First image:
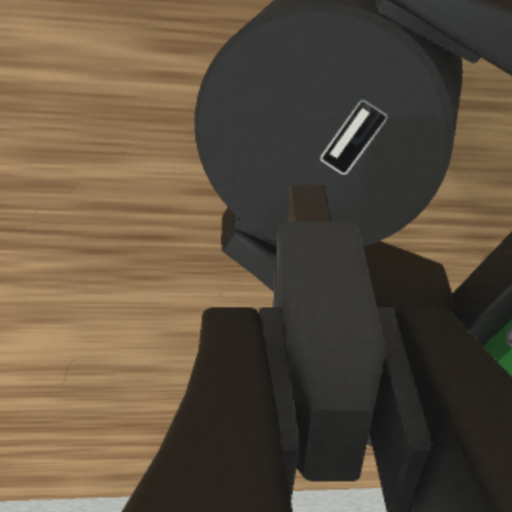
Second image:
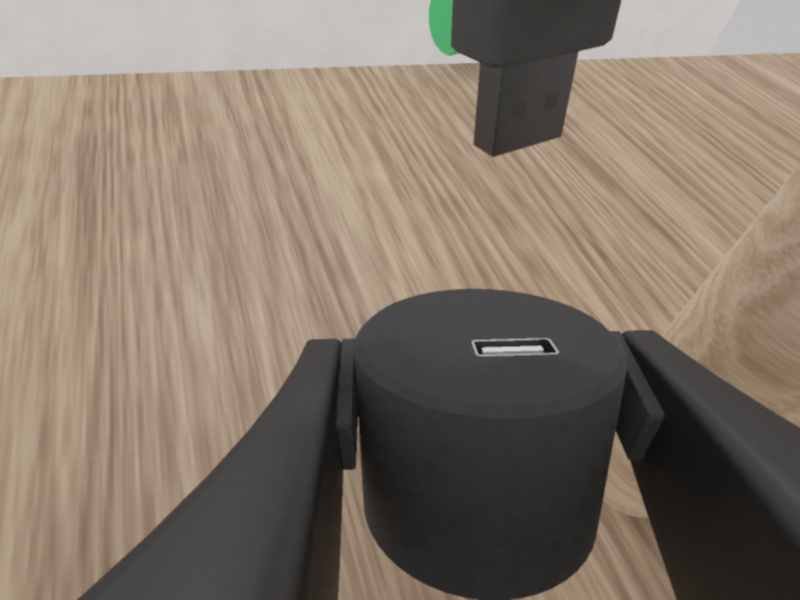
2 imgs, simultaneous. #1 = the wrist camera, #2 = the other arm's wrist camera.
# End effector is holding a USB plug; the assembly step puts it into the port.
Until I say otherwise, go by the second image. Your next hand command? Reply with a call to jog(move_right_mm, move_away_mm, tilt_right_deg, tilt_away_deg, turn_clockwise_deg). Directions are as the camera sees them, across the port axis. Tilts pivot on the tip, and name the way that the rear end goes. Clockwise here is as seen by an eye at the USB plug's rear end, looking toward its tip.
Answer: jog(1.7, -0.8, -4, 19, 27)

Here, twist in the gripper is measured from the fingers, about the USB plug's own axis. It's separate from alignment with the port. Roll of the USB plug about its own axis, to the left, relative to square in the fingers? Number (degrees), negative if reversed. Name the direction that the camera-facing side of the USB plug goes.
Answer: -1

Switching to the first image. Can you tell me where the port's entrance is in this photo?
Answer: [353, 138]

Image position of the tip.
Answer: [304, 220]

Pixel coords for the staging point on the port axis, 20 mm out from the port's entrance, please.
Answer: [332, 185]

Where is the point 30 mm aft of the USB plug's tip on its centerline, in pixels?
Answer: [328, 388]

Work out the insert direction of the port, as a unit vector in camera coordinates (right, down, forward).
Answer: [0.33, -0.48, 0.81]

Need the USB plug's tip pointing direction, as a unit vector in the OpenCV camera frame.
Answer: [0.04, -0.65, 0.76]

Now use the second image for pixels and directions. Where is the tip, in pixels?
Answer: [517, 141]

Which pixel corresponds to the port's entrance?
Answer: [514, 347]

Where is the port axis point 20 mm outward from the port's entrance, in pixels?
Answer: [524, 223]

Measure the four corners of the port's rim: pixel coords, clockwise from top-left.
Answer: [473, 341], [548, 339], [557, 353], [478, 355]

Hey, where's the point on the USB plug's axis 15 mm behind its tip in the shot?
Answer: [535, 19]

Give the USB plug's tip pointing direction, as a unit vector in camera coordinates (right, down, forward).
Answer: [0.02, 0.74, 0.67]

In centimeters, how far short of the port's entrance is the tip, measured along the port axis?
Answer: 3.11 cm

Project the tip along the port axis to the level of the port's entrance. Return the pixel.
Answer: [503, 343]

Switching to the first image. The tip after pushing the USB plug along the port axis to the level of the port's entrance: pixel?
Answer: [342, 141]
